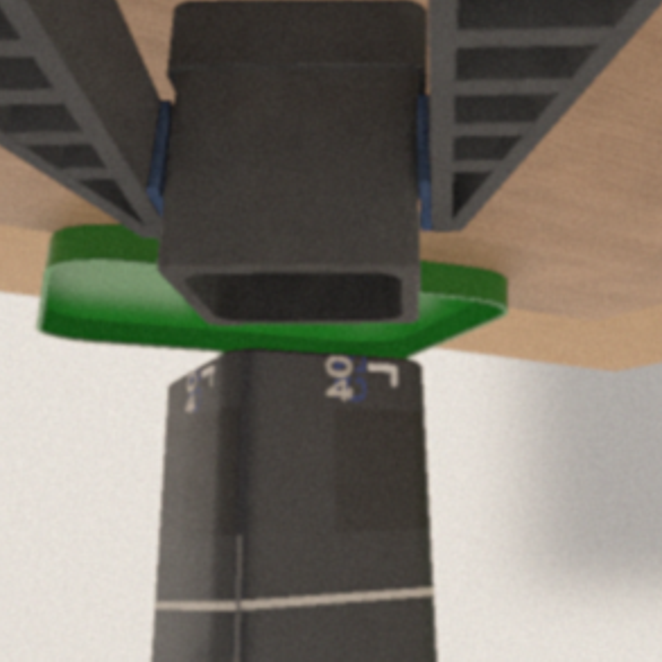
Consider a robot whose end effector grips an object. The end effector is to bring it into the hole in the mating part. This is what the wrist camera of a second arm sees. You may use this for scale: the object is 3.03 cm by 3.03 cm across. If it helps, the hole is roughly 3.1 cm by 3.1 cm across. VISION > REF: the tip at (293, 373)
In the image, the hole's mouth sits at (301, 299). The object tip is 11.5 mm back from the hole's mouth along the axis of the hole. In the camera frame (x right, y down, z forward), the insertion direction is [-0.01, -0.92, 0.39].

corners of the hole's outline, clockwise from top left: (175, 273), (401, 271), (403, 320), (219, 322)
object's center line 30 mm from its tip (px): (291, 601)
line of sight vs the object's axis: 79°
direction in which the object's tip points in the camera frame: [-0.05, -0.91, 0.41]
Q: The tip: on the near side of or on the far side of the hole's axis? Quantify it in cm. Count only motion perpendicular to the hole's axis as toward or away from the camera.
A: near side, 0.20 cm
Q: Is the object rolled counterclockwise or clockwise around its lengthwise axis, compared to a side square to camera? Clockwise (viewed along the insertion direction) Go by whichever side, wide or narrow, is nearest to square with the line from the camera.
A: clockwise
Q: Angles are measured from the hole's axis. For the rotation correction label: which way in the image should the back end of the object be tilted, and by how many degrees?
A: Left, 2°
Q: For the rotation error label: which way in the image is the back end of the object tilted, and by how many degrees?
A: Right, 2°
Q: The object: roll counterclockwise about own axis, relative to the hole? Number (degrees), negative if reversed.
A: -31
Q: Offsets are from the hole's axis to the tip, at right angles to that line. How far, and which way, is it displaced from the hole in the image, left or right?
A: 0.8 mm left
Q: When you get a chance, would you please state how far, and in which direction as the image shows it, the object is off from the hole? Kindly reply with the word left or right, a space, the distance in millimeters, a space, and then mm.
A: left 0.8 mm
